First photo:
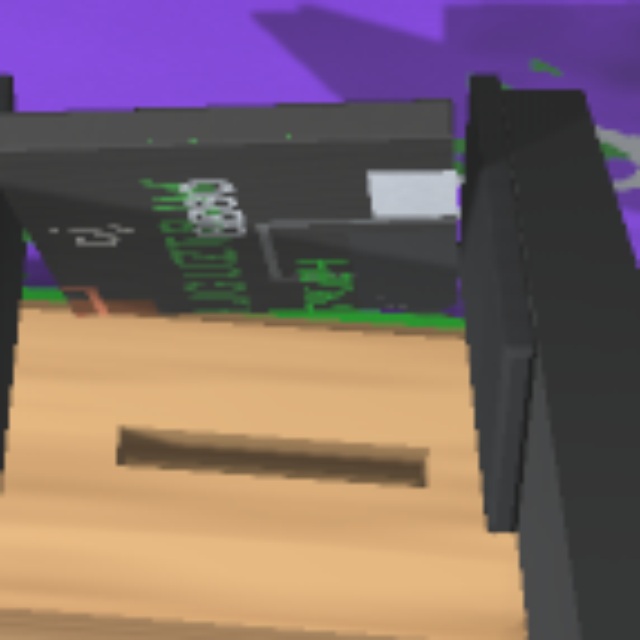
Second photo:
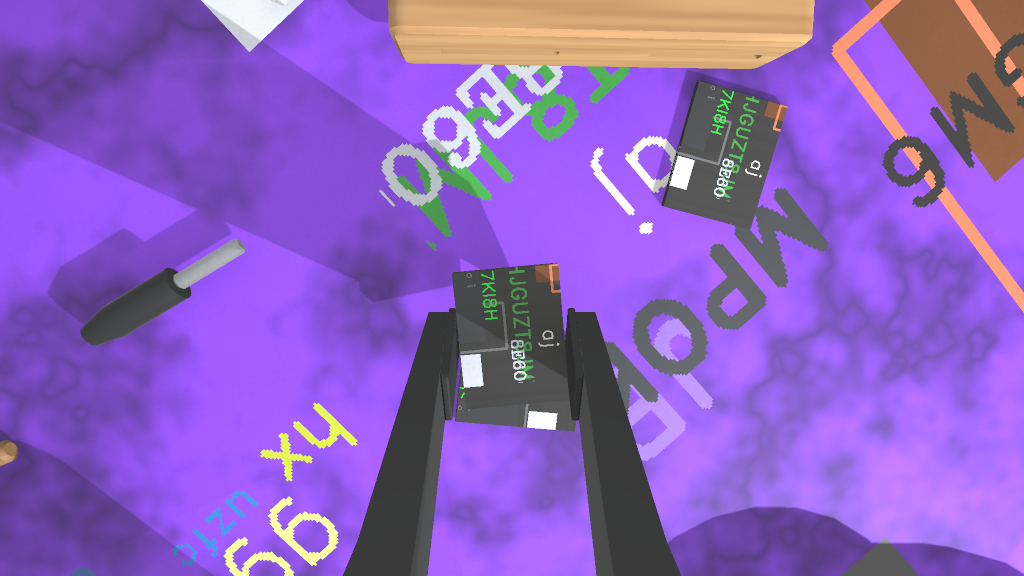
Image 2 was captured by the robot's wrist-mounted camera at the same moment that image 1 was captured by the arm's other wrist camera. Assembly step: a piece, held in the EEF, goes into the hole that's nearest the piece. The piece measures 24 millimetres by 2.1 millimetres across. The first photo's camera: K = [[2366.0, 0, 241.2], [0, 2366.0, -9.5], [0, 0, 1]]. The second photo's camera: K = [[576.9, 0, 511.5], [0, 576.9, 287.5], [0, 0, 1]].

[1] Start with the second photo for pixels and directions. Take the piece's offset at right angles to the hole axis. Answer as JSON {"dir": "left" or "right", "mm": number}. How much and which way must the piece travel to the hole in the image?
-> {"dir": "left", "mm": 0.9}
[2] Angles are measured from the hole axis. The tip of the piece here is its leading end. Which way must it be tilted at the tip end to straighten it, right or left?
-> right
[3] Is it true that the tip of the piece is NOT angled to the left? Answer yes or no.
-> no
